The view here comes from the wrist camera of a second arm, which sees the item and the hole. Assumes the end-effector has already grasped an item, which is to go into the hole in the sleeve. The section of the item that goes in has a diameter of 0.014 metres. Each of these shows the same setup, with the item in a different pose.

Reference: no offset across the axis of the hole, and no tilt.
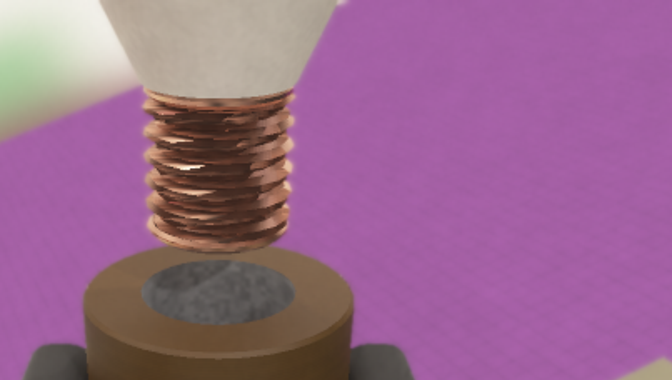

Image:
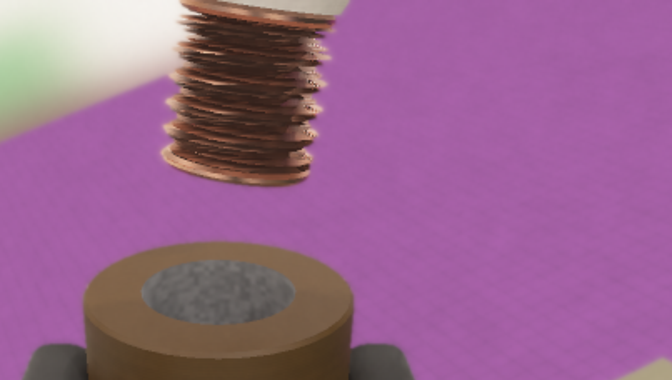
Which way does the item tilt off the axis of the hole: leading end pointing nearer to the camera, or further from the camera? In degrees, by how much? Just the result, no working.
Nearer, 5°
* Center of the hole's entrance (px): [218, 290]
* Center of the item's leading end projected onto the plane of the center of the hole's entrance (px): [234, 301]
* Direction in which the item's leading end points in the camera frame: [-0.13, 0.89, 0.43]
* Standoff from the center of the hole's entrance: 13.2 mm

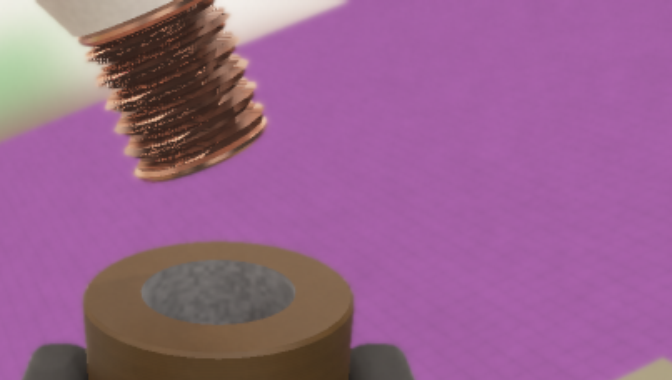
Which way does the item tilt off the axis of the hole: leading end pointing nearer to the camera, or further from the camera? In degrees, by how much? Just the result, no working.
Nearer, 2°
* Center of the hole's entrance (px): [218, 290]
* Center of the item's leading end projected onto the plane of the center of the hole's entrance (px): [203, 279]
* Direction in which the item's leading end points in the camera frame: [0.36, 0.81, 0.47]
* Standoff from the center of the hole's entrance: 13.2 mm

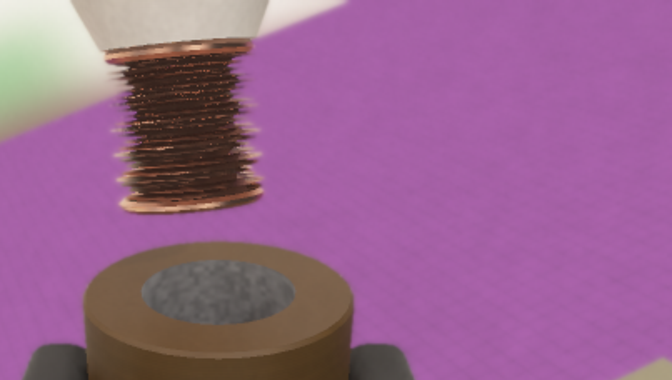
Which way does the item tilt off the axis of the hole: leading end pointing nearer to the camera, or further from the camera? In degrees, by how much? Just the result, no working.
Nearer, 13°
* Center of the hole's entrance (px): [218, 290]
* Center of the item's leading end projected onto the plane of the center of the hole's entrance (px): [194, 296]
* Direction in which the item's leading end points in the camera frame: [0.09, 0.94, 0.32]
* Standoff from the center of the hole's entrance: 9.5 mm
